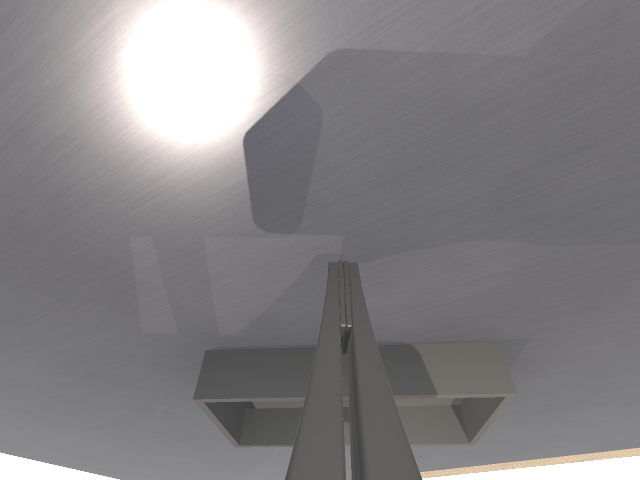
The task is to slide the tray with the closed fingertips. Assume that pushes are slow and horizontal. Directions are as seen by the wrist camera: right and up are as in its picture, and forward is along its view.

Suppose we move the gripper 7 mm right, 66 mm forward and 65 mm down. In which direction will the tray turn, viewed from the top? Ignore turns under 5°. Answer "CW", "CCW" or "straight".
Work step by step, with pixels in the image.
The push goes from (341, 276) to (347, 386).
In the image, it goes mostly down.
The center of mass is at (350, 393). Projected to the push's height, it's at (350, 399).
The push's line passes through the center of mass.
Pushing down, through the center of mass, slides it with almost no turn.
Answer: straight

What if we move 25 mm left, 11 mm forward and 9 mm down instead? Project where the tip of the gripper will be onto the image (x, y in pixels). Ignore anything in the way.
(273, 297)

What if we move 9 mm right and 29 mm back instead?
(383, 288)
